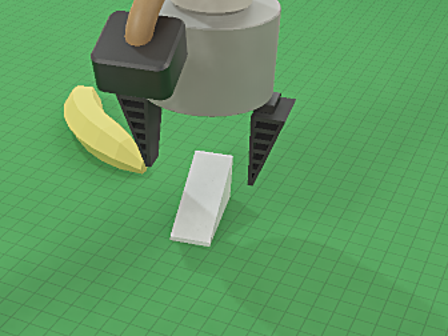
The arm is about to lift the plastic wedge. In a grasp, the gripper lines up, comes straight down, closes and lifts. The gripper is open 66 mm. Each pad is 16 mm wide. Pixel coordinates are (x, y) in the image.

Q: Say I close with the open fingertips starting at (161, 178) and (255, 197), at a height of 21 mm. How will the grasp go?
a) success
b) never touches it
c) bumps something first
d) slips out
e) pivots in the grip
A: a
